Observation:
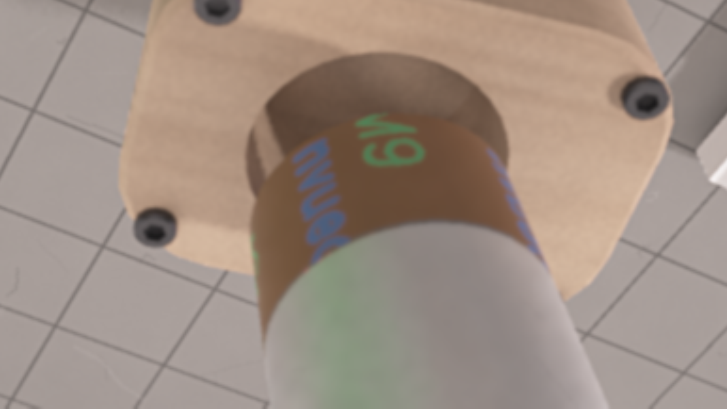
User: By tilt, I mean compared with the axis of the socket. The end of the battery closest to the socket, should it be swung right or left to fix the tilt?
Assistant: It should be swung right.
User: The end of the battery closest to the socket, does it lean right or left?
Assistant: It leans left.
